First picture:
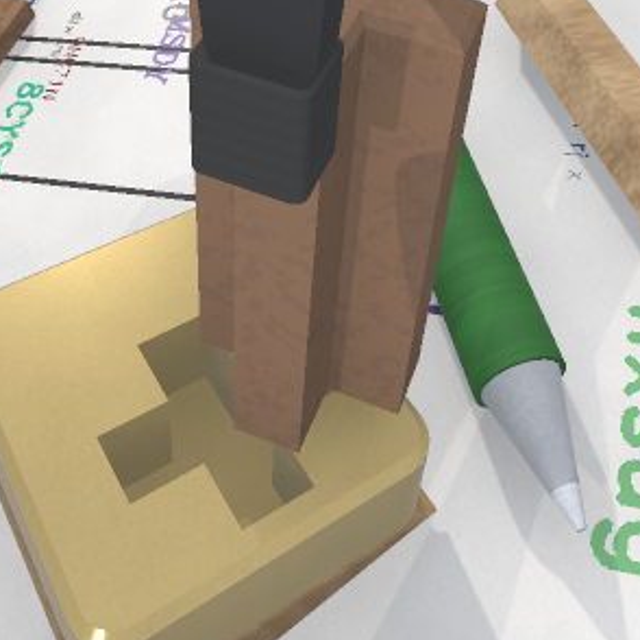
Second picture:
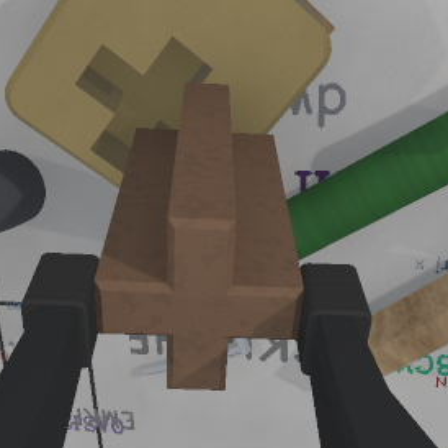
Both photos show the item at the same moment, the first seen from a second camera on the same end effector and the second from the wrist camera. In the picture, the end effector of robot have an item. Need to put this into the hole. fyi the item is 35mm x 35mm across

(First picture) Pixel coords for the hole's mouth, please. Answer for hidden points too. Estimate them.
(221, 412)

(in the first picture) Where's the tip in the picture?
(309, 354)

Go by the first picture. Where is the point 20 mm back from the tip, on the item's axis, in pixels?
(315, 278)

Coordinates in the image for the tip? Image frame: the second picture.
(204, 149)

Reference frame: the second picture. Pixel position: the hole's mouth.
(149, 110)

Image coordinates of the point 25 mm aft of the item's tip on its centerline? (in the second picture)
(203, 189)

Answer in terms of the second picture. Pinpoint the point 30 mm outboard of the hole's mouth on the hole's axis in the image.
(138, 154)

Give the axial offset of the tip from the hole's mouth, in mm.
2

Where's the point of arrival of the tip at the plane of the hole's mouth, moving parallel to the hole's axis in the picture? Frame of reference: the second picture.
(204, 147)

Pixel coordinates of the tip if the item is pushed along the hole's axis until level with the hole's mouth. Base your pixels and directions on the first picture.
(309, 359)

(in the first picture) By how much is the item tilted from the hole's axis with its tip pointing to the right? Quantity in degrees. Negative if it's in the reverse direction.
0

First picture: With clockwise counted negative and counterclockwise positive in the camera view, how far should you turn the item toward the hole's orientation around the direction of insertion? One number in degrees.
-36°

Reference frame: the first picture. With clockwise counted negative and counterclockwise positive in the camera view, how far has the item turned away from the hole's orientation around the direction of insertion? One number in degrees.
+36°

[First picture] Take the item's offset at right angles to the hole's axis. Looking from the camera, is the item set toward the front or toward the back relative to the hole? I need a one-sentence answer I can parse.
It is set toward the back.

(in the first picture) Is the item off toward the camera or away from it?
away
